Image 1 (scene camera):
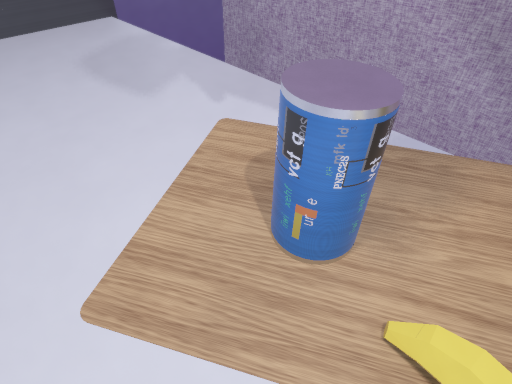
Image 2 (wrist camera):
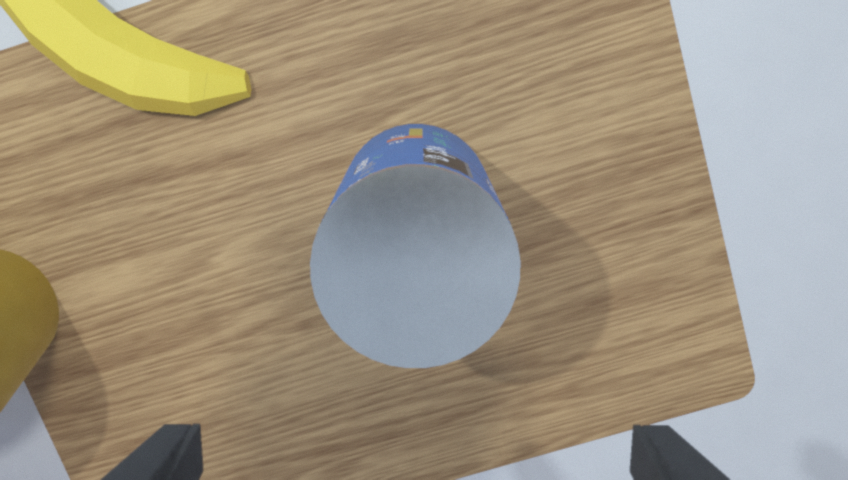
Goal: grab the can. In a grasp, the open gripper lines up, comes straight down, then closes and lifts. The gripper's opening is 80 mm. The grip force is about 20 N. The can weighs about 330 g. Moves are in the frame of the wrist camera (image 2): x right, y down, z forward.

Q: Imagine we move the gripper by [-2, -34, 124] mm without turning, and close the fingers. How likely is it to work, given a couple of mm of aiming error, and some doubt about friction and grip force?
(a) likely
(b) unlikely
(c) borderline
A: a

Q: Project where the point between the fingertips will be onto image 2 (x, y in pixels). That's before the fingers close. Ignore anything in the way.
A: [414, 253]
